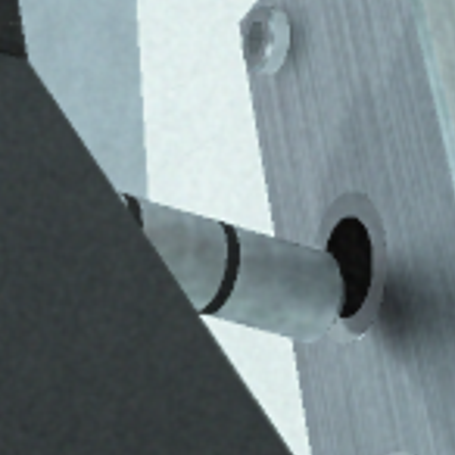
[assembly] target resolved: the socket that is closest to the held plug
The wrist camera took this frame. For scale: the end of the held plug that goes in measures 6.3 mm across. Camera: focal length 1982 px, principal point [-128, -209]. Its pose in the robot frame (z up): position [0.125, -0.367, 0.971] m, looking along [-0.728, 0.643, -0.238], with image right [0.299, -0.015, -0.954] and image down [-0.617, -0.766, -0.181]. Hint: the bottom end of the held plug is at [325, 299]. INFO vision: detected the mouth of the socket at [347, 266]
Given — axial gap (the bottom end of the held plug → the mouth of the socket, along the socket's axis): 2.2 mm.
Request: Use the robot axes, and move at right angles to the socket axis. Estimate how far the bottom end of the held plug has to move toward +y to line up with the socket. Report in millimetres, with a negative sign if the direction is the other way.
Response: 3

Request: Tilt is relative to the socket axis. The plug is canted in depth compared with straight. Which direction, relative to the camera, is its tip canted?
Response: Away from the camera

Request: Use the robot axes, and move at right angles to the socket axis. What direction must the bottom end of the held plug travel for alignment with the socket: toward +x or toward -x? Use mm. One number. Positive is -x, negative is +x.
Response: 0

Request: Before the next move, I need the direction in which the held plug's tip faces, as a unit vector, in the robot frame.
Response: [-0.12, -0.07, -0.99]

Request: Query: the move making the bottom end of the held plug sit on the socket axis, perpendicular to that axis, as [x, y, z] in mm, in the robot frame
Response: [0.0, 2.8, 0.0]

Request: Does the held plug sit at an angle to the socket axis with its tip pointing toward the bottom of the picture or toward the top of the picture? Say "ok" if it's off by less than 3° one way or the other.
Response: Down

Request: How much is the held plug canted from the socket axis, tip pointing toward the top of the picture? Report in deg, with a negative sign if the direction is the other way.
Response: -7

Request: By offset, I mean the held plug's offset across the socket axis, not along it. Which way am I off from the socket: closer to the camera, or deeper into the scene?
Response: Closer to the camera.

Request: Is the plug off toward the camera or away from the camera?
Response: toward the camera

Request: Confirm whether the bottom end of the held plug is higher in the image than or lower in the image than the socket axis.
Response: Lower

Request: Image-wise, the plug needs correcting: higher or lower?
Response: Higher
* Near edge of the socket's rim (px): [373, 269]
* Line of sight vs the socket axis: 61°
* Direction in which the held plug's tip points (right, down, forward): [0.91, 0.31, 0.28]
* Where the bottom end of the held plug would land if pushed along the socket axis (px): [354, 303]
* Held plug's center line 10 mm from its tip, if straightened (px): [194, 282]
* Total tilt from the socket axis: 8°
